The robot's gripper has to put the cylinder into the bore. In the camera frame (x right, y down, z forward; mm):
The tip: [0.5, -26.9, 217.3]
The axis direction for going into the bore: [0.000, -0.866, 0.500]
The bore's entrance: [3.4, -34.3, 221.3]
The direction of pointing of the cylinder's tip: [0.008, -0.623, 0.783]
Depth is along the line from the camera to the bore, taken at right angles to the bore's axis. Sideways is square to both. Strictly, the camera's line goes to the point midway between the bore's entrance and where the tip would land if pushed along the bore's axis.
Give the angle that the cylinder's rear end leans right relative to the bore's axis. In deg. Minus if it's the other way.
0
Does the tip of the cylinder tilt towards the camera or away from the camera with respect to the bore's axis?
Away
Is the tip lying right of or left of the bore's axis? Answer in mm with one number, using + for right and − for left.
-3.0
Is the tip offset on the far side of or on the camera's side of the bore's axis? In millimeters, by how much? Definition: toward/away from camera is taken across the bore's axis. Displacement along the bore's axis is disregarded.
Far side, 0.2 mm
